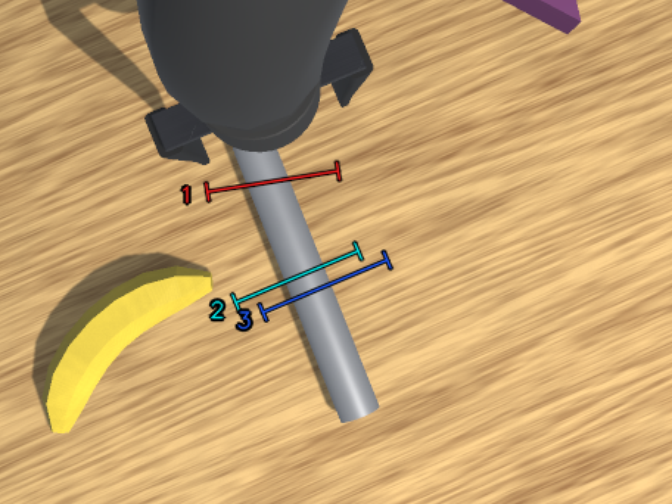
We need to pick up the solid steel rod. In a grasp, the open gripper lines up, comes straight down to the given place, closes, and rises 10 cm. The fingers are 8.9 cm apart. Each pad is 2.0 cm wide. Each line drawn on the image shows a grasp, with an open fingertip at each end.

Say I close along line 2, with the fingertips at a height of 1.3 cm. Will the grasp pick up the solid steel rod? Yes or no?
Yes
